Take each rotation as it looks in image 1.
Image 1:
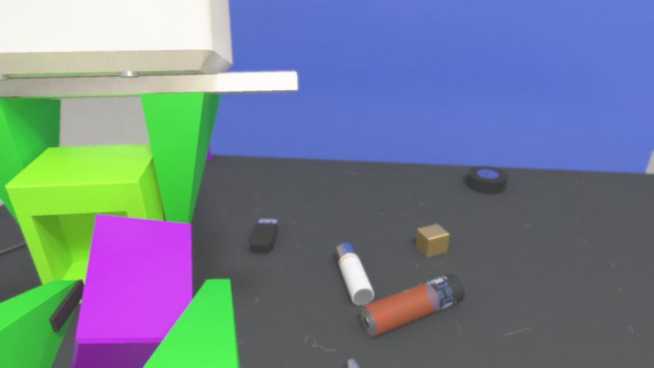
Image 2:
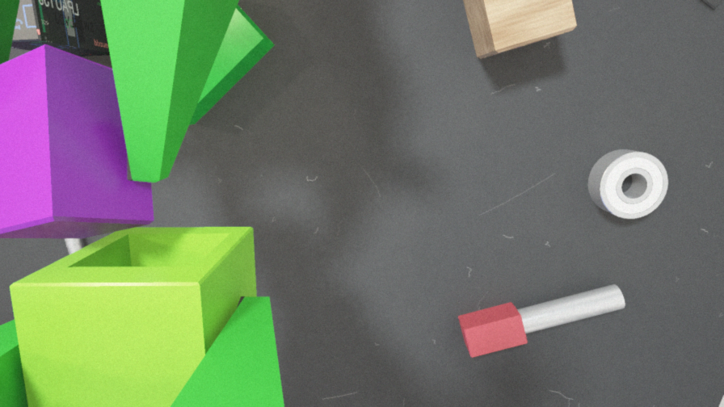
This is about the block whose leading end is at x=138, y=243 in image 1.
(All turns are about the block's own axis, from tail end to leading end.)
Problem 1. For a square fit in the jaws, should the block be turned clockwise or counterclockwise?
Counterclockwise
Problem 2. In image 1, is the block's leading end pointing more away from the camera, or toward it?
Away
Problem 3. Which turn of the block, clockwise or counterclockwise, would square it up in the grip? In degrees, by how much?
Counterclockwise, 25.3°
